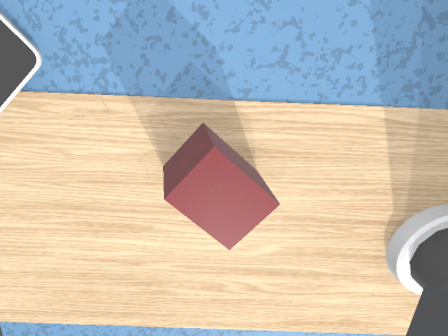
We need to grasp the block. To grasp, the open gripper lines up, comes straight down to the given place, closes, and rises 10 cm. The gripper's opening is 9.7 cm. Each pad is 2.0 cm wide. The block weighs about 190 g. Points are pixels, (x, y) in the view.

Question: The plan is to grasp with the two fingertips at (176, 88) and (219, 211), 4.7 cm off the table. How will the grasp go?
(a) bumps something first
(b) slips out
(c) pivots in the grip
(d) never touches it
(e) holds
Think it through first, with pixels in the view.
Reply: Way in: a finger hits the block at (210, 229).
Answer: a
